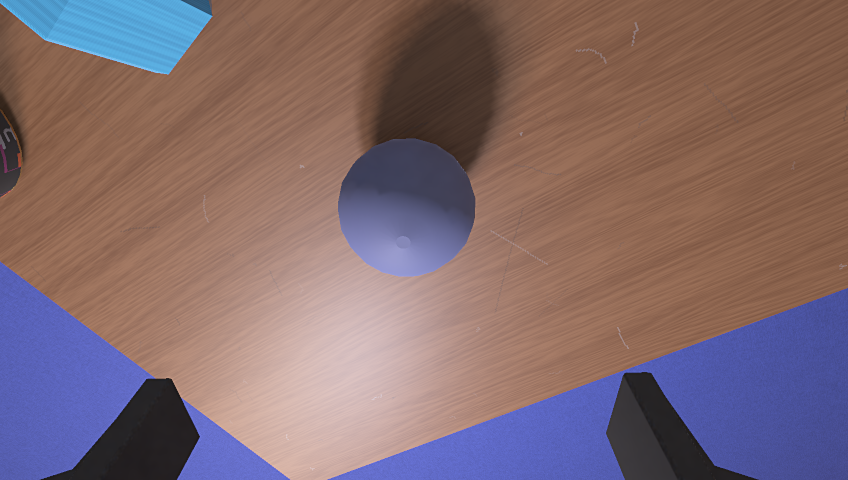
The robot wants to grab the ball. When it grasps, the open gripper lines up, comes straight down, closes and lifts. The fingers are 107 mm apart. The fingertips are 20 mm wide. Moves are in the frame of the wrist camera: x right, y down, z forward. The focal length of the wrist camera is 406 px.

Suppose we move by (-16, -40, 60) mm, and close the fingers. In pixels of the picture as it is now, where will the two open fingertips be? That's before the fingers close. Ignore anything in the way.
(234, 246) and (501, 240)

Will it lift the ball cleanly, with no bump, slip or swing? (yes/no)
no

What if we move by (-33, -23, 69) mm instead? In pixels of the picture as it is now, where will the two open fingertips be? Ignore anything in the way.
(204, 287) and (456, 282)

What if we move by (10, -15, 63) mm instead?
(301, 308) and (565, 304)

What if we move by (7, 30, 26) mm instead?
(257, 469) and (597, 467)

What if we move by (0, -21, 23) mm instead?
(231, 311) and (577, 305)
